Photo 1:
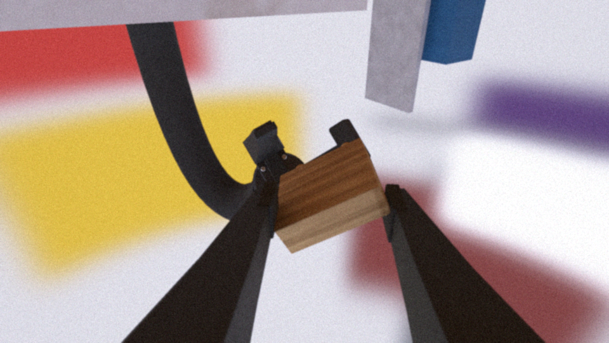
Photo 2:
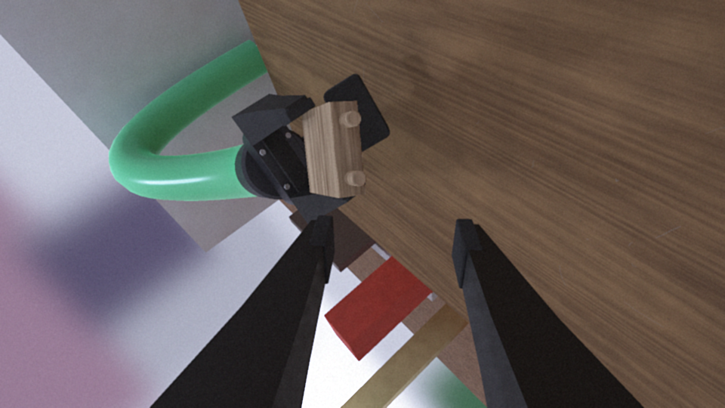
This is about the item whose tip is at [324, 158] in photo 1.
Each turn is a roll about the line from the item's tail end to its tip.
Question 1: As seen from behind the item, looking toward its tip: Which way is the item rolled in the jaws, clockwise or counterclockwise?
Counterclockwise

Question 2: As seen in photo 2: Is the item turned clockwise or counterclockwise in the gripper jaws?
Clockwise

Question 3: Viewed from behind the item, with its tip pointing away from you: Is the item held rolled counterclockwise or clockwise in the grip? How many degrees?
Counterclockwise, 28.1°

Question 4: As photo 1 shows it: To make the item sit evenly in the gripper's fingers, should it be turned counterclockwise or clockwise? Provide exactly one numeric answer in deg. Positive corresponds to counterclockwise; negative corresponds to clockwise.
-28.1
